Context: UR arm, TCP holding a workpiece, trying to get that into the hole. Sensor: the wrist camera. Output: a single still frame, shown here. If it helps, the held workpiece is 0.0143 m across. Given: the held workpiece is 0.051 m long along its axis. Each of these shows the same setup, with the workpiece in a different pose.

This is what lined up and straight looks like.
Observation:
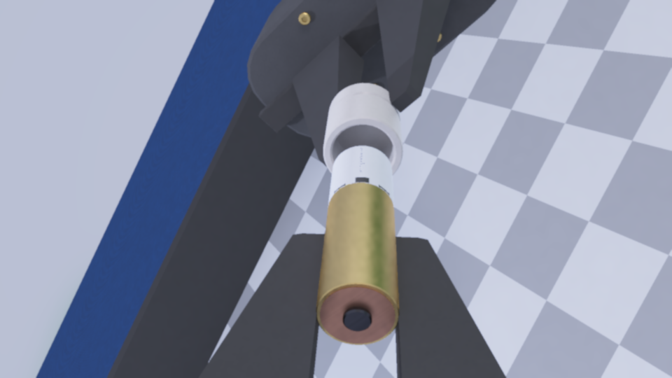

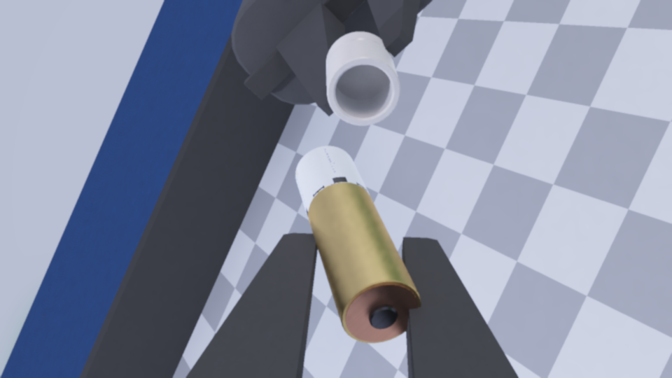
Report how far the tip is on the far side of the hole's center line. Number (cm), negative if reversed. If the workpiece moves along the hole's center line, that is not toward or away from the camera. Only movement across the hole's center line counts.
0.7
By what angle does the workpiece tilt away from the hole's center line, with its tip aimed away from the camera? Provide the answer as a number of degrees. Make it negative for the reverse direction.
-1
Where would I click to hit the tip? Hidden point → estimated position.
(324, 171)
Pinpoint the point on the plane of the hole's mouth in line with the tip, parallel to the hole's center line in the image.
(323, 120)

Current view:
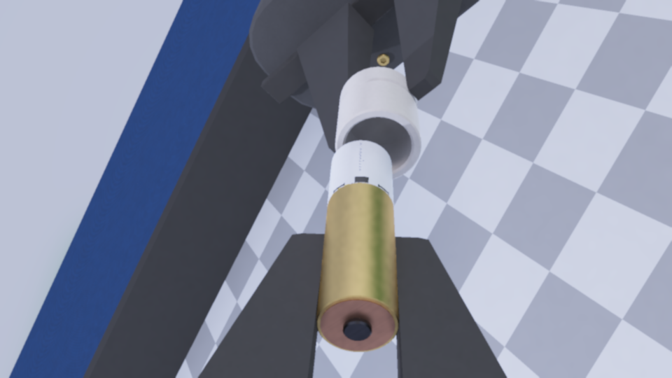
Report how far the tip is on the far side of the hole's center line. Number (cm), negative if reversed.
0.5
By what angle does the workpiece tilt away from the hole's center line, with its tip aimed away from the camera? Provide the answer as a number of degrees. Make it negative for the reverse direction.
0
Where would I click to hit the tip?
(361, 165)
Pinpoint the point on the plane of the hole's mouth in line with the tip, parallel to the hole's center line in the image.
(361, 163)

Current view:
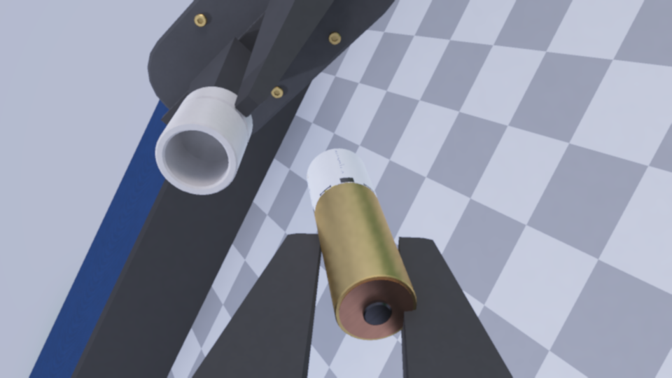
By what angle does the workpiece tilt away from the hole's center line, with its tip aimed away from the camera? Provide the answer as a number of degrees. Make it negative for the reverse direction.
5
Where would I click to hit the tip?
(336, 174)
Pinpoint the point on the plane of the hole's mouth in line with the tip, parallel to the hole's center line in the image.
(336, 171)

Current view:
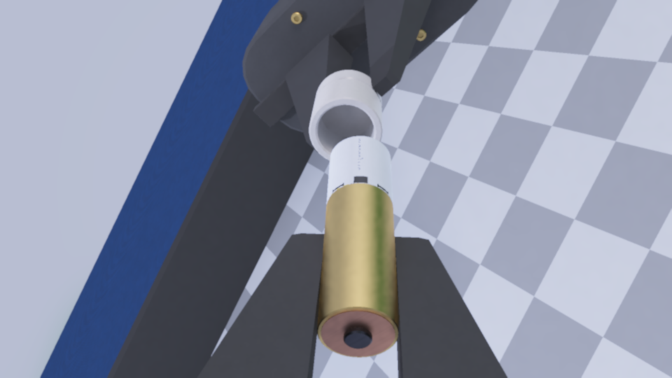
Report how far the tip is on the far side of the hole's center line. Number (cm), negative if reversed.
-0.4
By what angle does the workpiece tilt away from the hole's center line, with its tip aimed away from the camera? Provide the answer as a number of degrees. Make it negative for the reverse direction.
-10
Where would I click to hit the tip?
(360, 159)
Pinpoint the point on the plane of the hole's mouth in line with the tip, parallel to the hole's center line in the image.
(362, 118)

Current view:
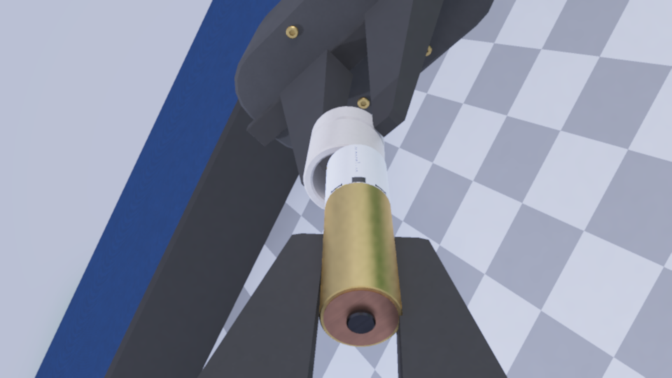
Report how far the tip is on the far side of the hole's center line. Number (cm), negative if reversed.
-0.5
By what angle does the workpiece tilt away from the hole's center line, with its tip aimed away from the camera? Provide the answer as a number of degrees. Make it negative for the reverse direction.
-1
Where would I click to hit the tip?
(356, 169)
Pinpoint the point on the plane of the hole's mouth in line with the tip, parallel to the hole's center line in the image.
(356, 165)

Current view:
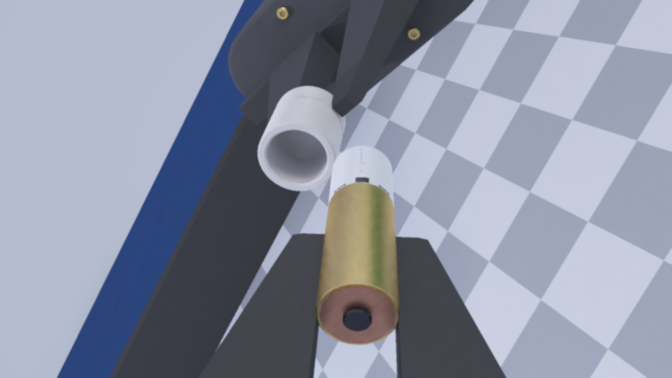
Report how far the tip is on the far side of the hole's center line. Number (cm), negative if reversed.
-0.5
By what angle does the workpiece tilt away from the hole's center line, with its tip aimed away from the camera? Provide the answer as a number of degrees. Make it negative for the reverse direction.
3
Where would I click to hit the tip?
(362, 171)
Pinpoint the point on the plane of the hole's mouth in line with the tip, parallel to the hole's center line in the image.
(364, 156)

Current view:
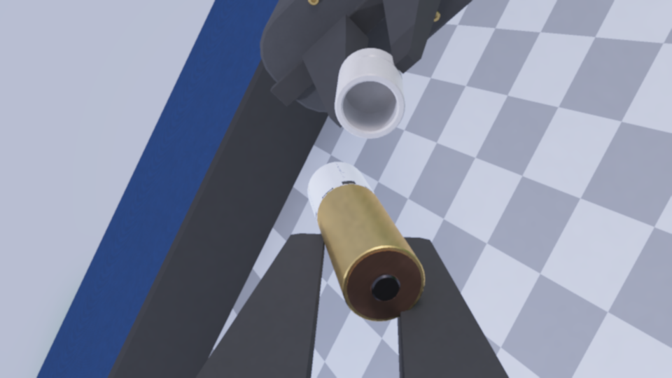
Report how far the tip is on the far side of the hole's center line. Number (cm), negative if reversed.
0.7
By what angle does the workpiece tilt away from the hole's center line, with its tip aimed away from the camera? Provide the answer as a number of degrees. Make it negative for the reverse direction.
13
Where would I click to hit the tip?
(336, 189)
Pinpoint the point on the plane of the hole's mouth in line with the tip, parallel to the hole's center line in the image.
(342, 127)
